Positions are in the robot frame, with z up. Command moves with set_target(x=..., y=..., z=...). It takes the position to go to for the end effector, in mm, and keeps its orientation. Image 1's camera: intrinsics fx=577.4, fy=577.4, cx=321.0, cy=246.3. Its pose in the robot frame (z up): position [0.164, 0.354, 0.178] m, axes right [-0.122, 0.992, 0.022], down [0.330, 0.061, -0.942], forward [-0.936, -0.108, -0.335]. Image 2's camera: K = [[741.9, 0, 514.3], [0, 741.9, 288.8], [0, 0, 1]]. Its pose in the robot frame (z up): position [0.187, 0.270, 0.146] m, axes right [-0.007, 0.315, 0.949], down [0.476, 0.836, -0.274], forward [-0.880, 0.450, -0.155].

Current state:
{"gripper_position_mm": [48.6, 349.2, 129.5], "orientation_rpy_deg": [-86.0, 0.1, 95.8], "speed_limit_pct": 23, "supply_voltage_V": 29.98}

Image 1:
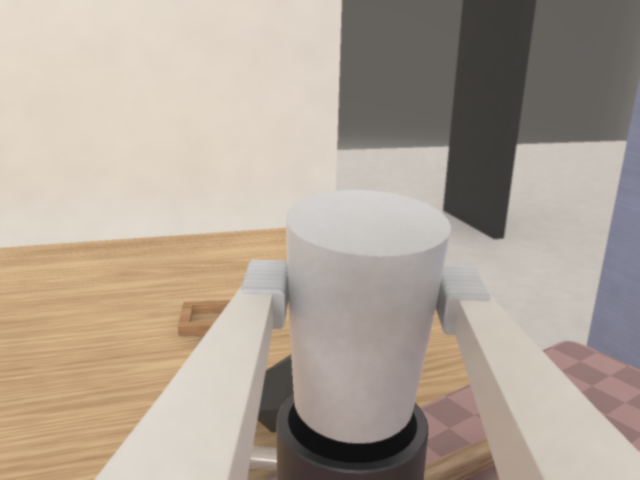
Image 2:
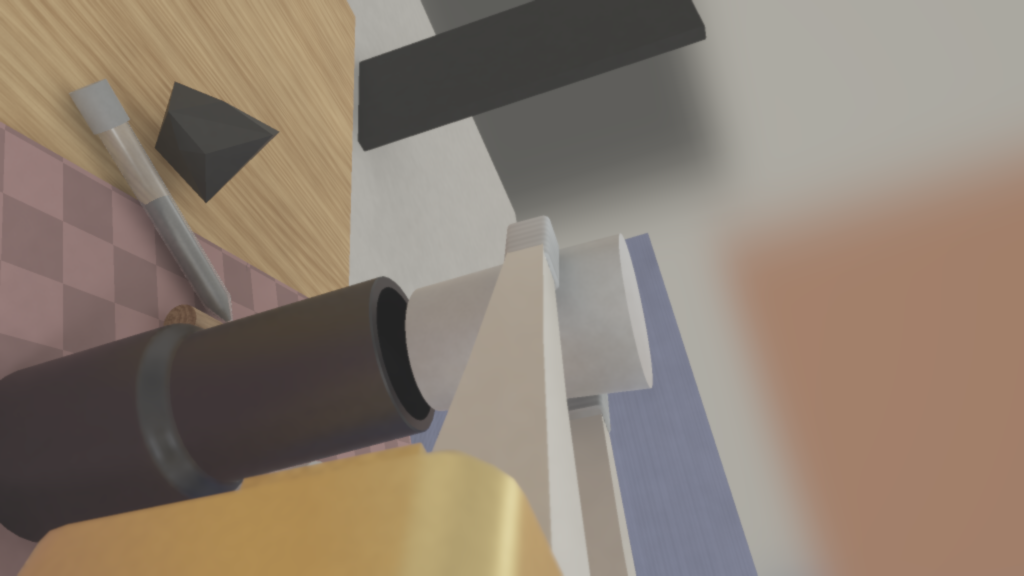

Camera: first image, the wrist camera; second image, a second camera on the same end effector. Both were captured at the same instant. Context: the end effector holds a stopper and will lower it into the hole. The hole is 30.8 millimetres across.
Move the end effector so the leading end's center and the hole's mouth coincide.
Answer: set_target(x=47.4, y=349.1, z=123.2)
